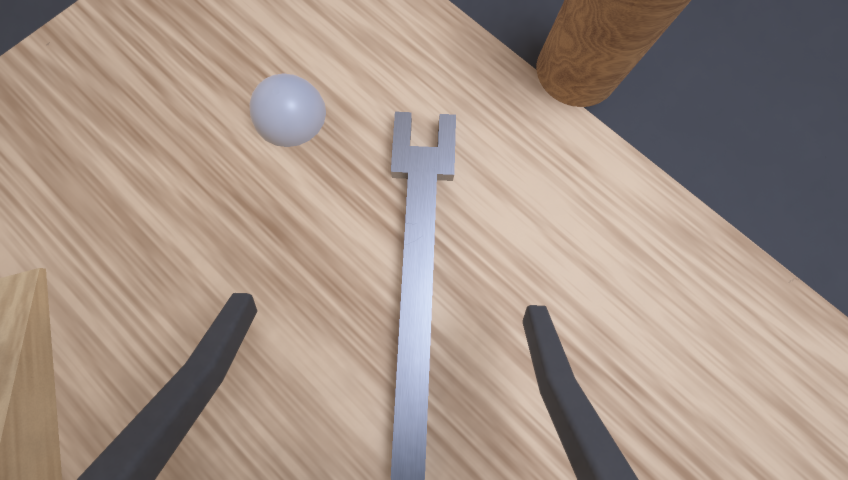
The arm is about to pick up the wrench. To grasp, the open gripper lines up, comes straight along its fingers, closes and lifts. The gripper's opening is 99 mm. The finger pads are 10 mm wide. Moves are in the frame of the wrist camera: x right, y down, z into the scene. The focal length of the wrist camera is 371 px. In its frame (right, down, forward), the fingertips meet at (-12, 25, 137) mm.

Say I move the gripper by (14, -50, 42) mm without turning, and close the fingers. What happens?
It's held firmly, and lifts cleanly.

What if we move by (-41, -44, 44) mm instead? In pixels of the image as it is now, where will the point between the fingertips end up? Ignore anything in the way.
(314, 201)

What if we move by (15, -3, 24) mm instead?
(429, 291)

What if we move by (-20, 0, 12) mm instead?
(342, 303)

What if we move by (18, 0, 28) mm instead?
(435, 297)

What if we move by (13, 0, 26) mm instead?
(426, 297)

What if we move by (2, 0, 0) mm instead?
(395, 309)
